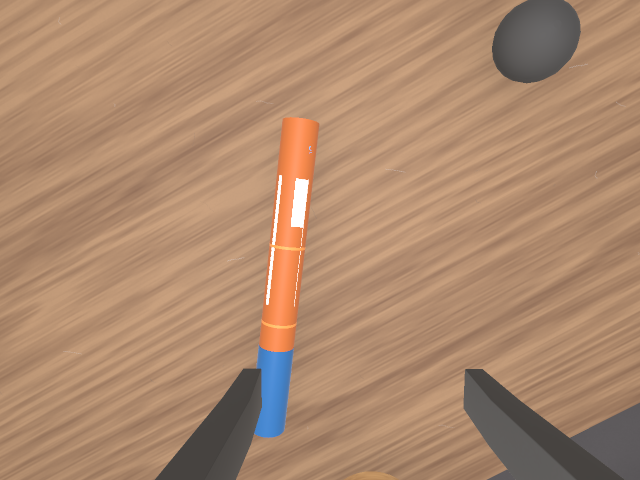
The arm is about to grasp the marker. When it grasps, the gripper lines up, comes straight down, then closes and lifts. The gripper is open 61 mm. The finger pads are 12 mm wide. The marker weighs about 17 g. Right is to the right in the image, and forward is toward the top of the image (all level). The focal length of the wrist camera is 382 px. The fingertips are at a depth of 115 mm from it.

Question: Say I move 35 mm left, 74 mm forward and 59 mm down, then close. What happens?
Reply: It's held firmly, and lifts cleanly.

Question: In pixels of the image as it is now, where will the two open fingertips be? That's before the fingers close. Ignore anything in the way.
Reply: [200, 158] and [340, 158]

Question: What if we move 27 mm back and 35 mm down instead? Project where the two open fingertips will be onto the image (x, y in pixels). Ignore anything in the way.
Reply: [276, 410] and [429, 411]

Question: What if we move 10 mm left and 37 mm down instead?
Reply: [250, 342] and [403, 343]

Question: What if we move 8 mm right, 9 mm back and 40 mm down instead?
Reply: [297, 361] and [446, 362]

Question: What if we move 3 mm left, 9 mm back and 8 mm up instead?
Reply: [246, 432] and [461, 433]

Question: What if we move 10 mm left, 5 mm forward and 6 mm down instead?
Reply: [233, 365] and [426, 366]

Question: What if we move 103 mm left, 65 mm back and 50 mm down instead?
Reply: [55, 469] and [189, 470]
